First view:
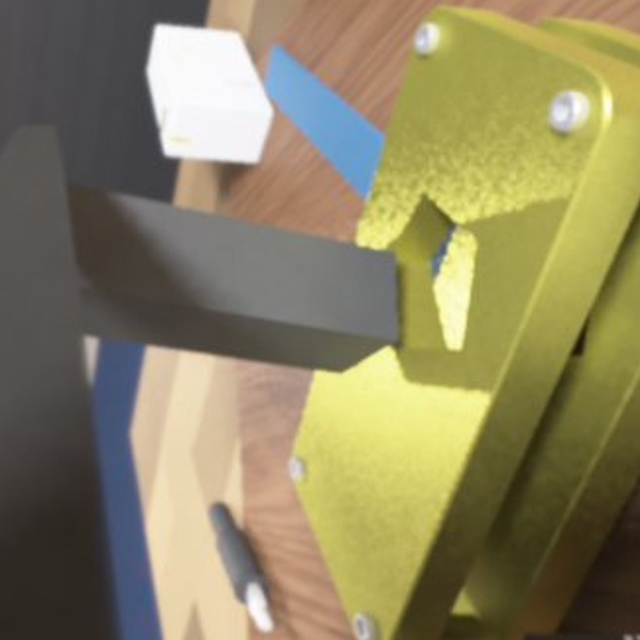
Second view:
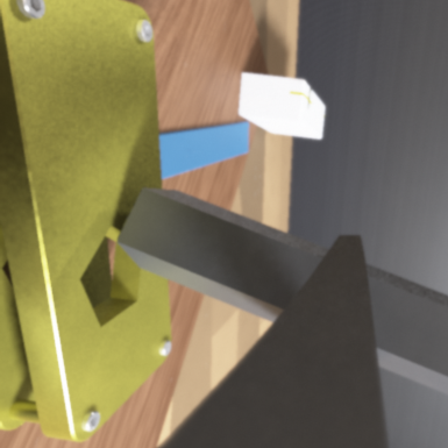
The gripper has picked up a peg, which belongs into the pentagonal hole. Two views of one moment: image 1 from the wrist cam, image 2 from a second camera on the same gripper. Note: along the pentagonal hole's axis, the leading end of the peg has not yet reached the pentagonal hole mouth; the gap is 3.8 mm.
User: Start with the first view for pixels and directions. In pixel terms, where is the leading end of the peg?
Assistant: (359, 304)
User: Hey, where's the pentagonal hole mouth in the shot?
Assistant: (427, 277)
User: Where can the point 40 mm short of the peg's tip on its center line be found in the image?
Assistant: (148, 266)
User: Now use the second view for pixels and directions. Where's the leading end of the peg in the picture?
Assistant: (148, 223)
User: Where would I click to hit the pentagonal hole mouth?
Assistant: (116, 275)
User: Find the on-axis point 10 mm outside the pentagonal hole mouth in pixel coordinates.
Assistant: (154, 281)
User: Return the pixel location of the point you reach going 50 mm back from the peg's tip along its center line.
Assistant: (320, 292)
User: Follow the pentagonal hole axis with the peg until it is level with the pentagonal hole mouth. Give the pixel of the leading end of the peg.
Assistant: (134, 221)
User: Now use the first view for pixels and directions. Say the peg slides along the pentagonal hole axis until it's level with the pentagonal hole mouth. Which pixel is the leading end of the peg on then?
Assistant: (380, 306)
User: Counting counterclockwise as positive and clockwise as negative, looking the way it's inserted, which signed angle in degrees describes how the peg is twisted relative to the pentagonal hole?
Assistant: 24.5°
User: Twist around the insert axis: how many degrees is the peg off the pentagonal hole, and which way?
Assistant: 24.5°, counterclockwise
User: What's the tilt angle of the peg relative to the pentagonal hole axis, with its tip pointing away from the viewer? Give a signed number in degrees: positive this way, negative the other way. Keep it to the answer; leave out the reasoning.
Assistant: 12.4
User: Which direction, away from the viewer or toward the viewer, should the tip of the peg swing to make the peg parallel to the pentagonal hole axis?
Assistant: Toward
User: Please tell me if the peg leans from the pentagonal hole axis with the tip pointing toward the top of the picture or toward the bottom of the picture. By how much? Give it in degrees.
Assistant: Down, 5.9 deg
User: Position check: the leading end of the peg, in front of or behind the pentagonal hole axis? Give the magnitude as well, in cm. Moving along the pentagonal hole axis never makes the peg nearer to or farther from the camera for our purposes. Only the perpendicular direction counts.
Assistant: Behind, 1.43 cm
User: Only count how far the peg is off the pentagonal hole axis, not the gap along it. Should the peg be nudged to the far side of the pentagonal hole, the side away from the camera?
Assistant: No
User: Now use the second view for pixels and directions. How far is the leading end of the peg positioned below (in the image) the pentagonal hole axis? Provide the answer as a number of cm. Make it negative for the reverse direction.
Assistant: -1.46
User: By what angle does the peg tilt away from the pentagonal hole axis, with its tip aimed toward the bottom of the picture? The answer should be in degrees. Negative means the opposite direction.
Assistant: -13.5
